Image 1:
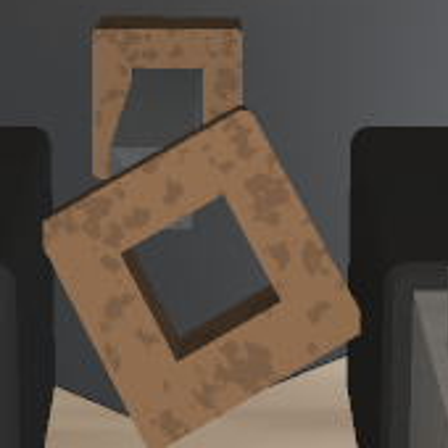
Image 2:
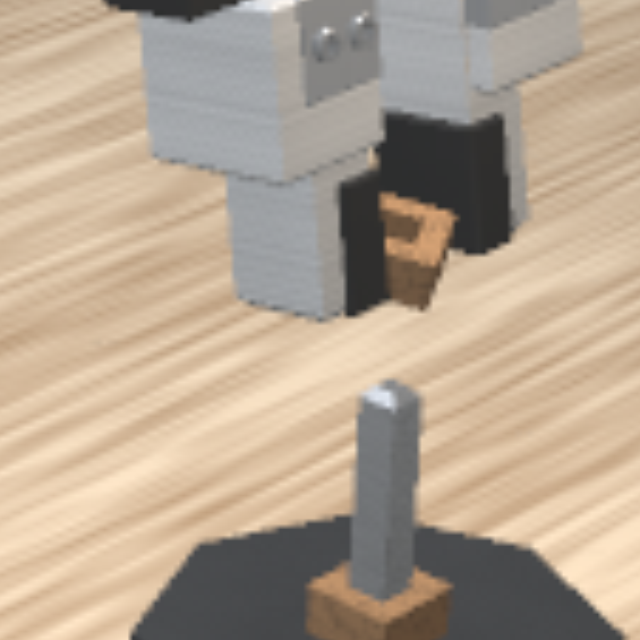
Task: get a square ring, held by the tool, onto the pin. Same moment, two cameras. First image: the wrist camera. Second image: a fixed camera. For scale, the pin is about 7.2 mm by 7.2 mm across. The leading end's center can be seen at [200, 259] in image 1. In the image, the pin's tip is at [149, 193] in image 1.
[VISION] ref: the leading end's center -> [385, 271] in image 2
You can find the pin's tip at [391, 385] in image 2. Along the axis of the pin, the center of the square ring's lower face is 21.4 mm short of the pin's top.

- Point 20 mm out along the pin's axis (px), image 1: [133, 271]
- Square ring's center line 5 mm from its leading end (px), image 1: [200, 269]
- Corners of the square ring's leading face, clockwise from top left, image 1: [46, 213], [244, 100], [356, 306], [155, 423]
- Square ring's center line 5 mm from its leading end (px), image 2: [391, 244]
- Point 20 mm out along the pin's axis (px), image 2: [398, 267]
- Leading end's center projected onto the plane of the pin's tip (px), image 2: [378, 398]
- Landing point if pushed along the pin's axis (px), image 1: [206, 177]
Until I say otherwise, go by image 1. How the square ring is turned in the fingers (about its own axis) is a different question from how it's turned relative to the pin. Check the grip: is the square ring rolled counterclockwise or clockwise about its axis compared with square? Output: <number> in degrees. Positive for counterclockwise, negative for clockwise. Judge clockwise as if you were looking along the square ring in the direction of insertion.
29
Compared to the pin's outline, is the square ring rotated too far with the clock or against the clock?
against
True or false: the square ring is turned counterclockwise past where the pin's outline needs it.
True
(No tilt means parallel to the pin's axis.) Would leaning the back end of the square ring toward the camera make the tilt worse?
Yes
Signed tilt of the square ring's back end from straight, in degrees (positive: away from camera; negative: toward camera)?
-11°
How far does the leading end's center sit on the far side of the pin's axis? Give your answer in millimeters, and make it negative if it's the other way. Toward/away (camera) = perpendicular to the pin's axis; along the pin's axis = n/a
-2.1
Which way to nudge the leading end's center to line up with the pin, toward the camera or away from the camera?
Away
